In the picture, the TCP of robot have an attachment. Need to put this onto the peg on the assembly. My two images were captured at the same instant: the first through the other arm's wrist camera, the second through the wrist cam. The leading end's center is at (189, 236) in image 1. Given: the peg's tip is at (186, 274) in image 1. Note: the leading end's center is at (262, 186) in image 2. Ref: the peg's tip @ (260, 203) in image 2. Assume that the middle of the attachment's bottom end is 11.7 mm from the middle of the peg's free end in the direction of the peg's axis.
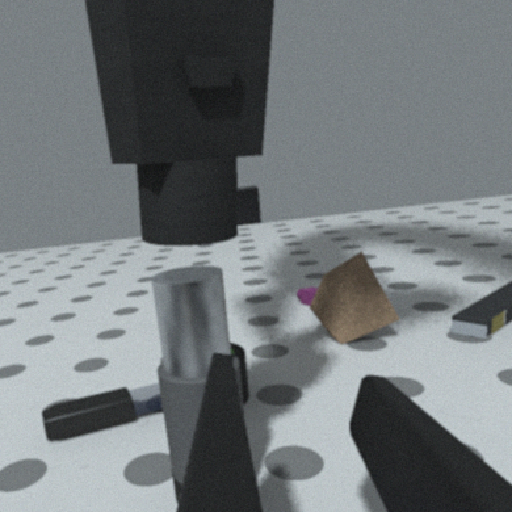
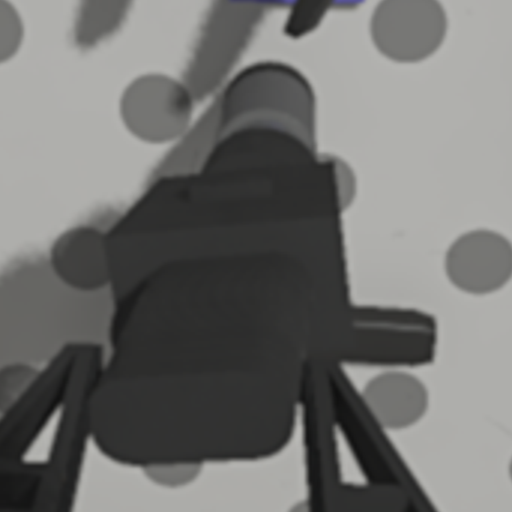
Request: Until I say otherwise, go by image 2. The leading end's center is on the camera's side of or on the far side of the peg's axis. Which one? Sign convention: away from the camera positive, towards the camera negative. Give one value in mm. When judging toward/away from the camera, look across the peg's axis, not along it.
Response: -8
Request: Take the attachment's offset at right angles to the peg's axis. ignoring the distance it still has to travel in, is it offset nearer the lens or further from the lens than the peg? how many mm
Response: nearer the lens, 8 mm
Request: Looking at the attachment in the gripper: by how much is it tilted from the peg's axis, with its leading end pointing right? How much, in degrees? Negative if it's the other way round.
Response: 4
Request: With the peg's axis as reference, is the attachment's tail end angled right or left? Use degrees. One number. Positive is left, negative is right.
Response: 4
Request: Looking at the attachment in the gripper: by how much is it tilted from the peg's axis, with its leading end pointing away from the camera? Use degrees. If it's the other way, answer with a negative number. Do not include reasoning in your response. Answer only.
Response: 3
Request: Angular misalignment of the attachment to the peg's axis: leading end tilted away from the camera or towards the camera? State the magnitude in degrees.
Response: Away, 3°
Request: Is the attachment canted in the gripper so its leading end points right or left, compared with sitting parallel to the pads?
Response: Right
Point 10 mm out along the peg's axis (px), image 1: (182, 239)
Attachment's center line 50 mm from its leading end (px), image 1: (180, 20)
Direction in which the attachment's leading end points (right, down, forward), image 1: [0.06, 0.94, 0.33]
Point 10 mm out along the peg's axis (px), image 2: (258, 221)
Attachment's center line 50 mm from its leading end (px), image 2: (233, 278)
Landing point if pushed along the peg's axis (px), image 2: (264, 167)
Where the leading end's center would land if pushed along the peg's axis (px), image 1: (194, 279)
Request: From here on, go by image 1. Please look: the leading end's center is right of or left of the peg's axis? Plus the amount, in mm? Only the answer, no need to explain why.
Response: Right, 2 mm
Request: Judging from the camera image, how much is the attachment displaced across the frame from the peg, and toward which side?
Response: 2 mm toward the right
